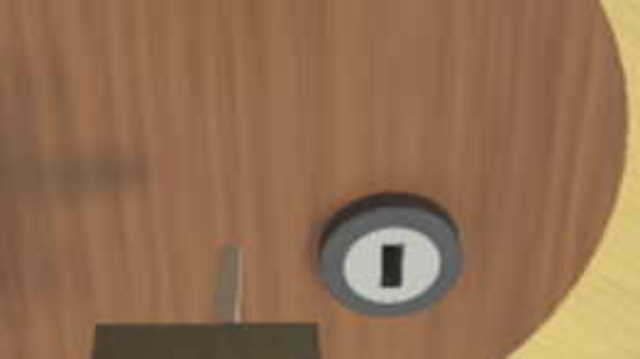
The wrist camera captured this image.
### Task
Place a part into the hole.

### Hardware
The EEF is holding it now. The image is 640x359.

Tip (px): (231, 256)
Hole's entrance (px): (392, 265)
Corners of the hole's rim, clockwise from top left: (381, 243), (404, 243), (402, 287), (380, 288)
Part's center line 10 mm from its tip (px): (227, 306)
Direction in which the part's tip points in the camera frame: [0.04, -0.53, 0.85]
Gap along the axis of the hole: 18 mm
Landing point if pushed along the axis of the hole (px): (232, 170)
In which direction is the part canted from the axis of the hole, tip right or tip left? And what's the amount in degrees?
2° right
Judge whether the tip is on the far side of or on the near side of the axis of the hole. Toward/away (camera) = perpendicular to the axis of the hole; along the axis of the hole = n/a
Near side
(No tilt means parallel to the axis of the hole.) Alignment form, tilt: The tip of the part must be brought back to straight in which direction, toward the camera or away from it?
The tip must be brought back 4° toward the camera.
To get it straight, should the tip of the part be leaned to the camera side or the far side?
Lean it 4° to the camera side.
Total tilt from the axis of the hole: 5°
